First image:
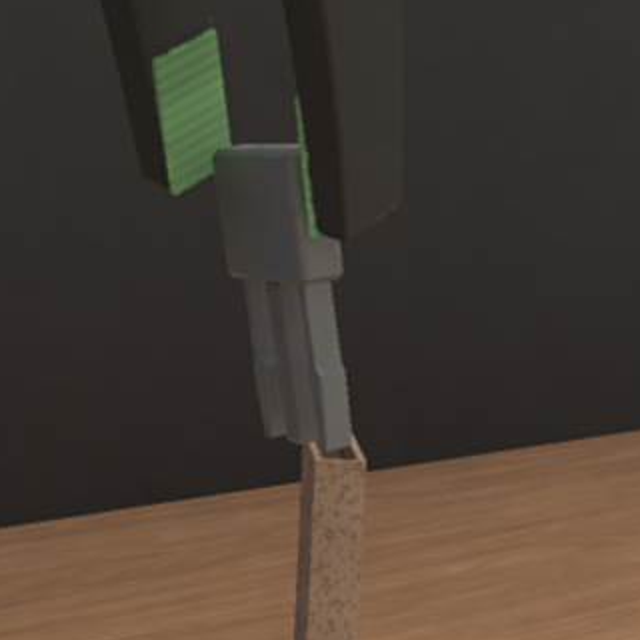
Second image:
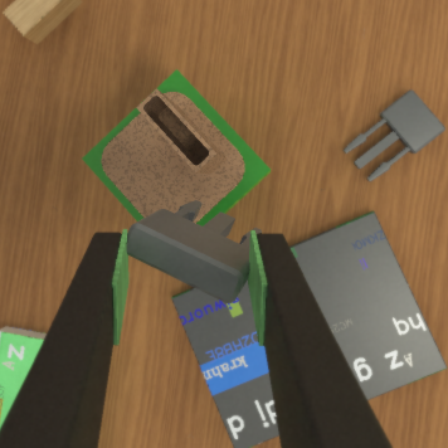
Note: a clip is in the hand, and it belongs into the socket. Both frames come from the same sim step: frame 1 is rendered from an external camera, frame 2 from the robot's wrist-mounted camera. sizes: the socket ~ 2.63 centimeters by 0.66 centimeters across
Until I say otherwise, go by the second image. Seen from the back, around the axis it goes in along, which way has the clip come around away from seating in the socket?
Counterclockwise
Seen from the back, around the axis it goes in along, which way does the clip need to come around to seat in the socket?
Clockwise
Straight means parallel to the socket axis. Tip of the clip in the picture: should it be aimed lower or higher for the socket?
lower
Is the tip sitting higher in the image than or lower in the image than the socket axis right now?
lower
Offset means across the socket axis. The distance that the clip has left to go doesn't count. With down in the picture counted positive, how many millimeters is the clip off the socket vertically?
28.8 mm
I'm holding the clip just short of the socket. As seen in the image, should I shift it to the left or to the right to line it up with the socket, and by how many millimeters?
To the left, 16.3 mm
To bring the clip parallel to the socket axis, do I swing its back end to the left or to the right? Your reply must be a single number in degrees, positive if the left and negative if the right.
-8
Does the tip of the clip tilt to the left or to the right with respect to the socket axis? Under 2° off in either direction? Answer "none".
right
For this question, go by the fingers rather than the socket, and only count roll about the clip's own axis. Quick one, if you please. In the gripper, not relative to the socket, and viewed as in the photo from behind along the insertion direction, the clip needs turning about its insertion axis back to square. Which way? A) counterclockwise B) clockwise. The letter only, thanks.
A
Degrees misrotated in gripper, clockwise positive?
+22°
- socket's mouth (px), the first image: [333, 445]
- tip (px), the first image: [308, 440]
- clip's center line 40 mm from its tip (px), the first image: [275, 206]
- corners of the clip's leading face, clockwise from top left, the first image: [264, 436], [291, 430], [353, 444], [326, 451]
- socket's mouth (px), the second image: [176, 130]
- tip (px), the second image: [225, 222]
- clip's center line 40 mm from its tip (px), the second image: [191, 253]
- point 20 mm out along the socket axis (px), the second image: [165, 124]
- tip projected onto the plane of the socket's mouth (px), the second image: [226, 220]
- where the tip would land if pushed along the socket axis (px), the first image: [306, 480]
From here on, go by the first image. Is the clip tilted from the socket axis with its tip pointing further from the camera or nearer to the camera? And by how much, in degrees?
further, 1°
